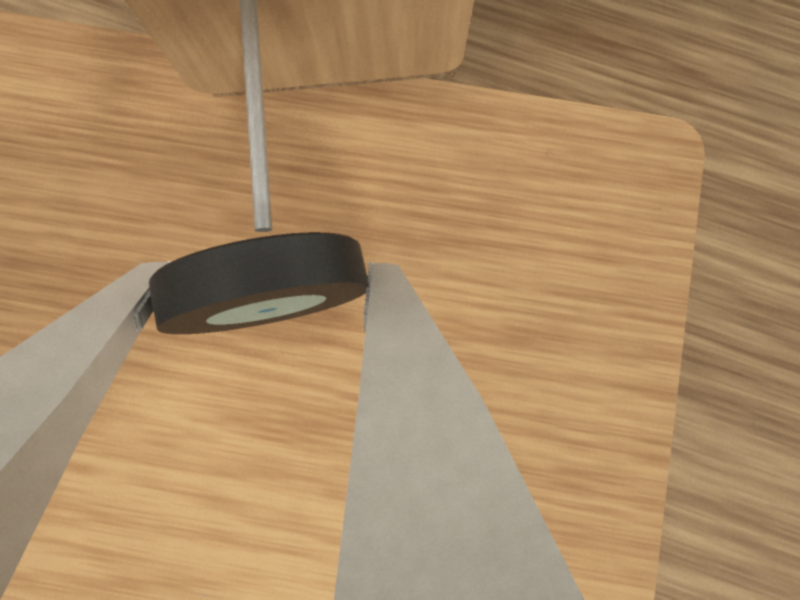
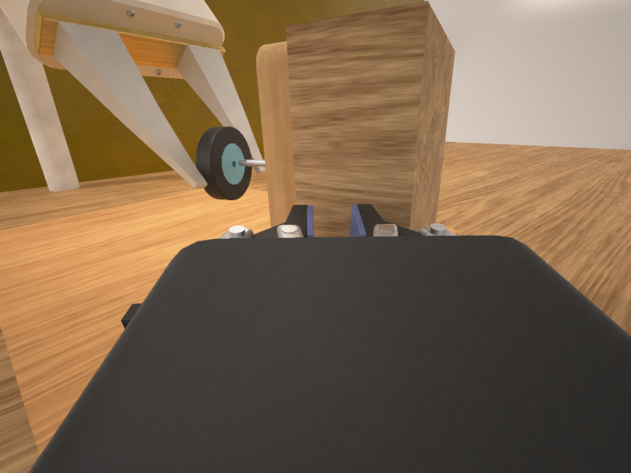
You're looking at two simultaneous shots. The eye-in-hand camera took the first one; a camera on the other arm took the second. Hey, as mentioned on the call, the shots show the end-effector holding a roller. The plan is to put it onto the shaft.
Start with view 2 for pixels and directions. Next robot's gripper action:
Tilt the roller's tail end 7° away from the camera, pivoting on its leading end. Shift the roller 1.4 mm up in the image and 2.5 mm toward the camera. Then slide it straight on.
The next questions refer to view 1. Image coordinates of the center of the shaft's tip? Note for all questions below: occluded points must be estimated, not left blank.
[263, 230]
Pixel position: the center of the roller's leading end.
[258, 263]
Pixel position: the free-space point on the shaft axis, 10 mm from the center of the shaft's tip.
[266, 271]
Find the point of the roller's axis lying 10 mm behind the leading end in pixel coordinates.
[266, 304]
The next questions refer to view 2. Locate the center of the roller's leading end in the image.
[234, 164]
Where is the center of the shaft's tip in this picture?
[240, 162]
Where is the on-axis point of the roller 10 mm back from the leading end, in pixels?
[221, 164]
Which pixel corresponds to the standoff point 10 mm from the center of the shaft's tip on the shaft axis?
[229, 162]
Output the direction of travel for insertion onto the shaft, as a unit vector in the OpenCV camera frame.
[0.89, 0.13, -0.43]
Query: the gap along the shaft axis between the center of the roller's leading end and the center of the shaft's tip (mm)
7.7 mm
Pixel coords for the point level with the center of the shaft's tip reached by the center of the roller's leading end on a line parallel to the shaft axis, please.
[242, 164]
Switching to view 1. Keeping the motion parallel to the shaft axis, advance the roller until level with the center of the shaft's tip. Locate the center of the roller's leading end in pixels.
[256, 232]
